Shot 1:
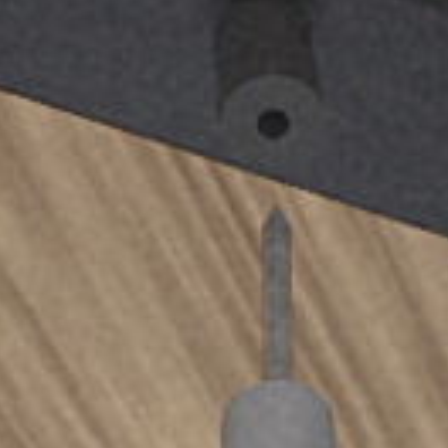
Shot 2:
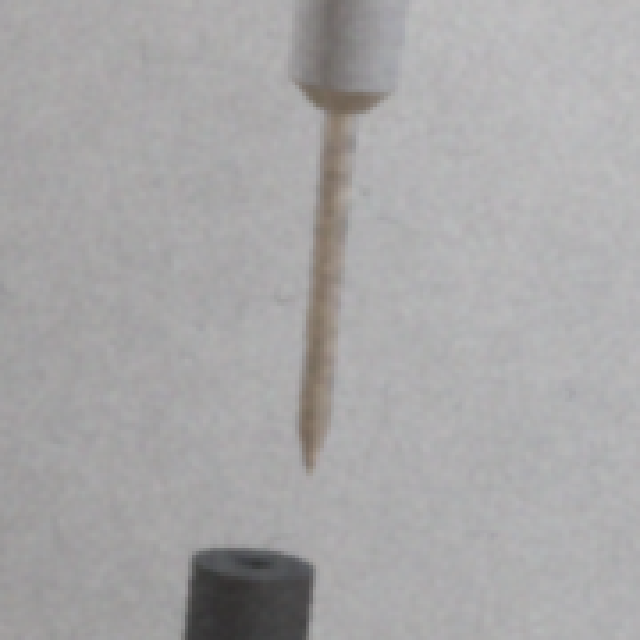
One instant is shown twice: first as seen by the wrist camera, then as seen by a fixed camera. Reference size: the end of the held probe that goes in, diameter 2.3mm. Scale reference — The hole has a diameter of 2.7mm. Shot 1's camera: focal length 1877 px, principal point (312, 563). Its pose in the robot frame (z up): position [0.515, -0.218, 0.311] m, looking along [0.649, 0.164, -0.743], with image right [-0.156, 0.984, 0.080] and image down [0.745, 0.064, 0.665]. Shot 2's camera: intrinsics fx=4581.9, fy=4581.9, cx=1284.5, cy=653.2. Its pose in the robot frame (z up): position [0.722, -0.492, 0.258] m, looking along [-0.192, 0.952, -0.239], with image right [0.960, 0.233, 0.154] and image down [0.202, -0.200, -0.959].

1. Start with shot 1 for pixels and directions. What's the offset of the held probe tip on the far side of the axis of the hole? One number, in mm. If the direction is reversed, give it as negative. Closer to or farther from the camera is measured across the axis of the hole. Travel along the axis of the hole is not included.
+3
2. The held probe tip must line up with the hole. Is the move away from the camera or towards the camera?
Towards
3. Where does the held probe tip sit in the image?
(276, 206)
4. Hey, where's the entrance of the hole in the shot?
(273, 124)
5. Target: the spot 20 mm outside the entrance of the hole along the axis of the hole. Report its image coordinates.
(290, 258)
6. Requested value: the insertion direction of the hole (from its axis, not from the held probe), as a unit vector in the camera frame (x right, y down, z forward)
[-0.08, -0.66, 0.74]
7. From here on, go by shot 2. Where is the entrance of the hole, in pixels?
(253, 563)
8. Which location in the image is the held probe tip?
(309, 474)
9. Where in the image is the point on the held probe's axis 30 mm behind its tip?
(345, 57)
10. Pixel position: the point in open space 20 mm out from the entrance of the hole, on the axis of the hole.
(282, 287)
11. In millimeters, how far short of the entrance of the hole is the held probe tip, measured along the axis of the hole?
7 mm
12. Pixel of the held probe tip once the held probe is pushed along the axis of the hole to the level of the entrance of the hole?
(298, 572)
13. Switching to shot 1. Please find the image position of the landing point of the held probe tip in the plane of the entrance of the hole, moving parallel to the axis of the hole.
(270, 161)
